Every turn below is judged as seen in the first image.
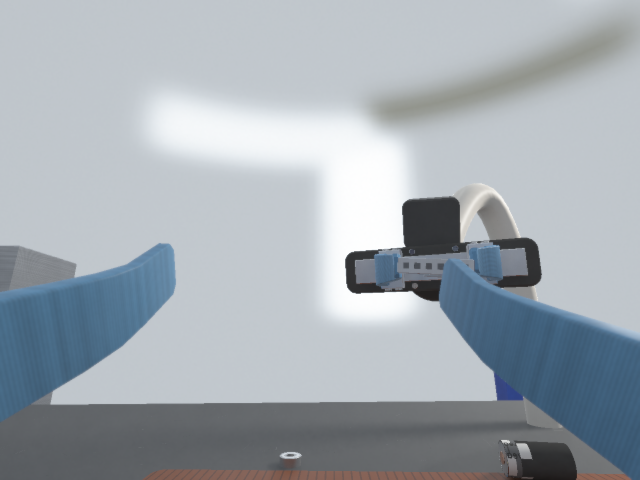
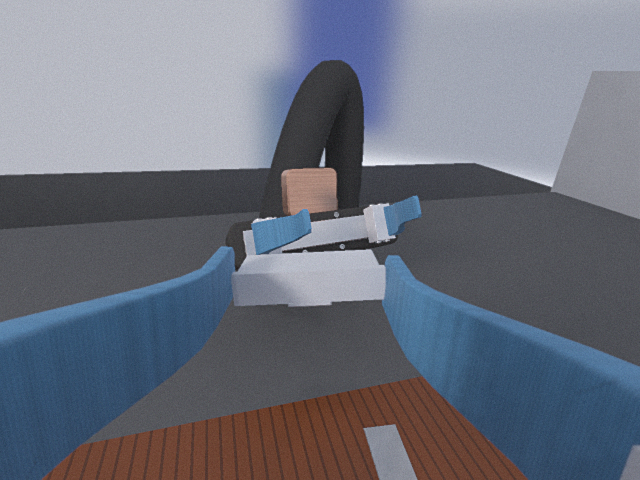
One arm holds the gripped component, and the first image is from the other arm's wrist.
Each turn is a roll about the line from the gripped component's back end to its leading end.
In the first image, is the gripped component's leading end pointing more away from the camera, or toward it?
toward
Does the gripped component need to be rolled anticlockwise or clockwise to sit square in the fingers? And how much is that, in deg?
6 deg anticlockwise
